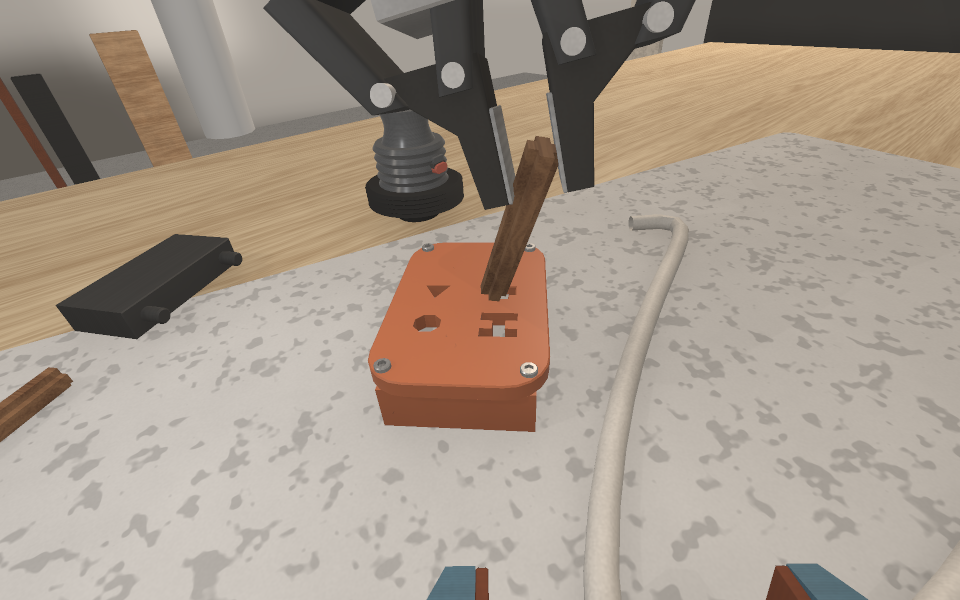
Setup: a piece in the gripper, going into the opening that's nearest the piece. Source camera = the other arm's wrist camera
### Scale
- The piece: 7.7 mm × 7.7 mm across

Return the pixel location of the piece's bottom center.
(493, 290)

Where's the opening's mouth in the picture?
(501, 290)

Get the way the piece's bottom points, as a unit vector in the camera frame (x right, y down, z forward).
[-0.20, 0.61, 0.77]

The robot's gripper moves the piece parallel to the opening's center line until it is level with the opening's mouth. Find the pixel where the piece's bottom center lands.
(493, 299)

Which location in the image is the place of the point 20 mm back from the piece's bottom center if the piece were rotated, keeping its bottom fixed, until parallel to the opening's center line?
(490, 231)

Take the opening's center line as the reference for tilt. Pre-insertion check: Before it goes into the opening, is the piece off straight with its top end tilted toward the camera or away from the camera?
Its top end is tilted 16° toward the camera.

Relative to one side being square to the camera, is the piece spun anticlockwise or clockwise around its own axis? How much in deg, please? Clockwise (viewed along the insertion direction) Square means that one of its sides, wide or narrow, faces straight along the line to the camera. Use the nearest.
19° anticlockwise

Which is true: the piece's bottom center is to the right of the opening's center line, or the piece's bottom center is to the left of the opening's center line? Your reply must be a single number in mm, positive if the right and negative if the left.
-2.6

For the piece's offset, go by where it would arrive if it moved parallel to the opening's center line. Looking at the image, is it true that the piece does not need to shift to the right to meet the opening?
No

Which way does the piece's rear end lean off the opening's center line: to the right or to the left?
right

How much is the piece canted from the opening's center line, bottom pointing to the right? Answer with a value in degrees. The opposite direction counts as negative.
-15

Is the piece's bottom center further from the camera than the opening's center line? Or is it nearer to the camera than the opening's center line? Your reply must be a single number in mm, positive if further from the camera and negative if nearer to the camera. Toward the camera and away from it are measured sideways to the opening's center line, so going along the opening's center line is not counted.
-5.1

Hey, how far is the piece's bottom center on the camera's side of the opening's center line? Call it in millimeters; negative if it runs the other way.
5.1

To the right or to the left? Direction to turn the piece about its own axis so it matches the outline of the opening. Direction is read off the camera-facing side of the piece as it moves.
left
